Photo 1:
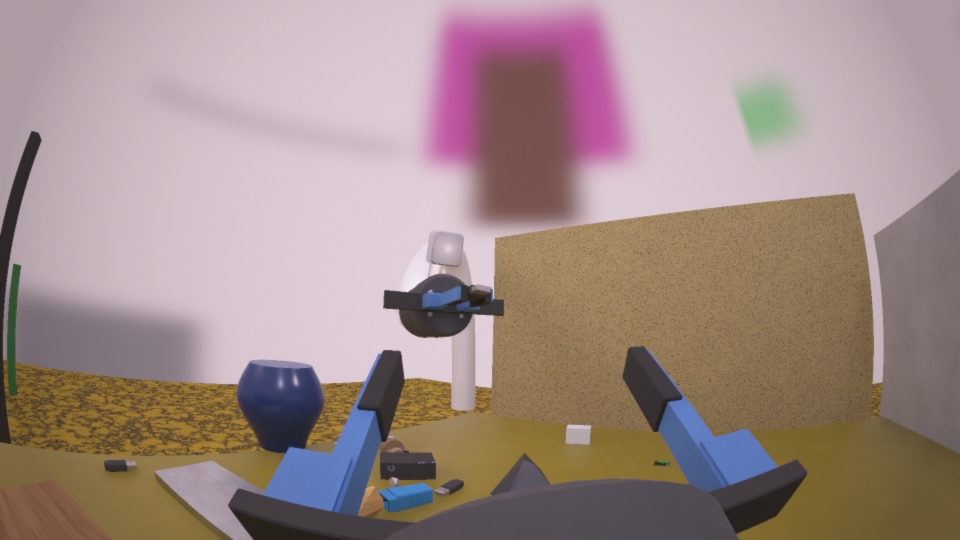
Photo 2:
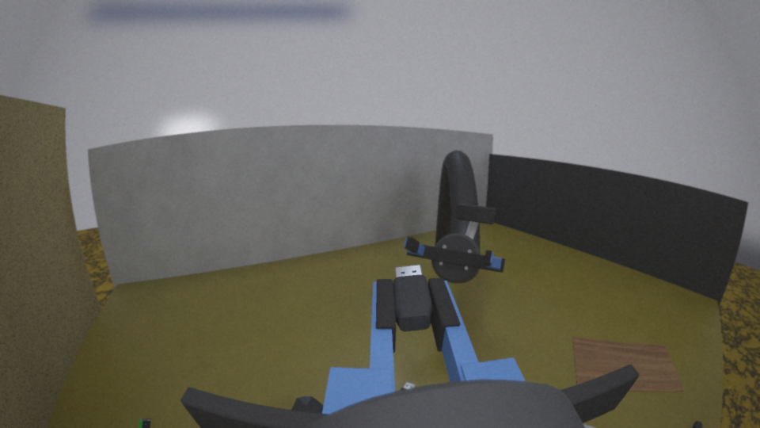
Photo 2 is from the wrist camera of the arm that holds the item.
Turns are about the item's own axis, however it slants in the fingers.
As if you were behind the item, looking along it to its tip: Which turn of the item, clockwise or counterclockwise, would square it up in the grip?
clockwise
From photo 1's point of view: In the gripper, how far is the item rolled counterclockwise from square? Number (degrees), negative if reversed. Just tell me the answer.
-7
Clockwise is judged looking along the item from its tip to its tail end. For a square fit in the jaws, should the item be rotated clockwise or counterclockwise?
counterclockwise
